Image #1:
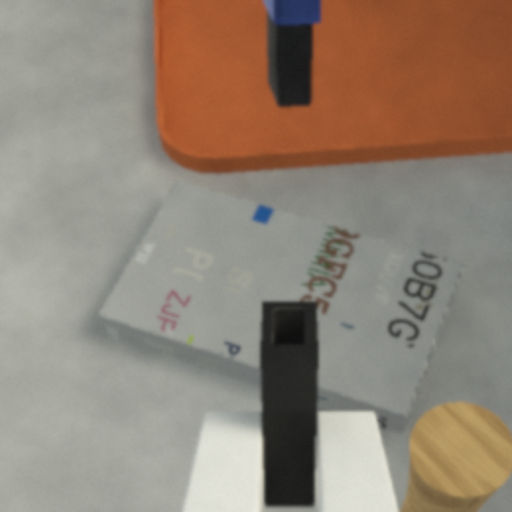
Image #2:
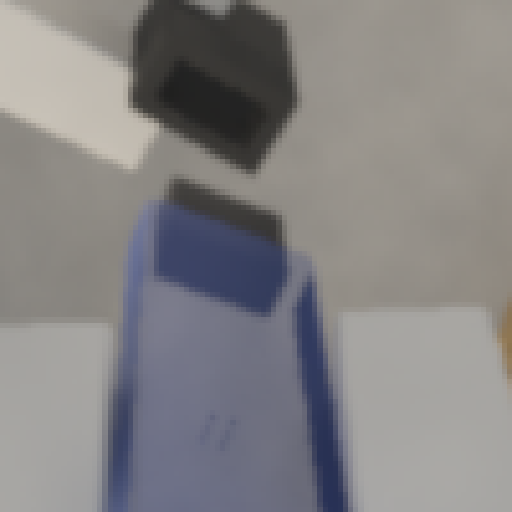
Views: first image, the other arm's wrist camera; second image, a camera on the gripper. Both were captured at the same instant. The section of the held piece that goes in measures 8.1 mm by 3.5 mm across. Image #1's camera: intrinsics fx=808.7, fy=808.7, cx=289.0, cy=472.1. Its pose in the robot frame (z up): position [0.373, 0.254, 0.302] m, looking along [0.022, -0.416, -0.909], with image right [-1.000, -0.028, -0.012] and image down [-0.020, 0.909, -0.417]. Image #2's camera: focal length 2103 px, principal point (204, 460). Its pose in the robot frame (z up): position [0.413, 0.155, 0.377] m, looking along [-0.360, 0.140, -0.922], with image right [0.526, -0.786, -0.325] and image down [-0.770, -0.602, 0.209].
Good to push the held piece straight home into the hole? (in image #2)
No. Turn the held piece 8° clockwise, as seen from its tail end. Then guide it straight in.
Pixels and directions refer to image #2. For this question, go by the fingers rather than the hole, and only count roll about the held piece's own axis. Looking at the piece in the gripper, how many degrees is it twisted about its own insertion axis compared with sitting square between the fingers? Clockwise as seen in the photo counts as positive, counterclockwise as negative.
24°
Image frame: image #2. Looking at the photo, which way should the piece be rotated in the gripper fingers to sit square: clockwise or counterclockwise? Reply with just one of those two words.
counterclockwise
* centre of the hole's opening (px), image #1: (289, 325)
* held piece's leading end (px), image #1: (288, 94)
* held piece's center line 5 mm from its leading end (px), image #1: (289, 40)
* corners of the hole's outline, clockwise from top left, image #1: (274, 307), (304, 307), (305, 344), (273, 344)
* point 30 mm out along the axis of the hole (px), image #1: (289, 69)
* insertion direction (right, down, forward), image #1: [0.00, 0.74, 0.67]
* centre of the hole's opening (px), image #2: (213, 104)
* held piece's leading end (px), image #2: (219, 217)
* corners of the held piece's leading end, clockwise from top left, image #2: (175, 175), (280, 215), (262, 258), (157, 219)
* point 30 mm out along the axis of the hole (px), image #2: (218, 229)
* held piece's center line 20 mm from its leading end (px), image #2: (223, 328)
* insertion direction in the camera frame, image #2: [-0.01, -0.43, 0.90]
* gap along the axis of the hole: 28 mm
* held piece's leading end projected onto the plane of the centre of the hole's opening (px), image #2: (214, 104)
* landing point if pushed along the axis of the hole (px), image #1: (289, 325)
